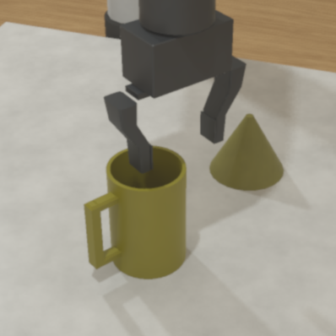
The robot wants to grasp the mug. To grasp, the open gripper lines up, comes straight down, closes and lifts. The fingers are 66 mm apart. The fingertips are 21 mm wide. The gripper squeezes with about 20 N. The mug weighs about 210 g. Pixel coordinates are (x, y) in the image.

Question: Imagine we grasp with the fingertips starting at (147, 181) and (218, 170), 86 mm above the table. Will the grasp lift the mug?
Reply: Yes
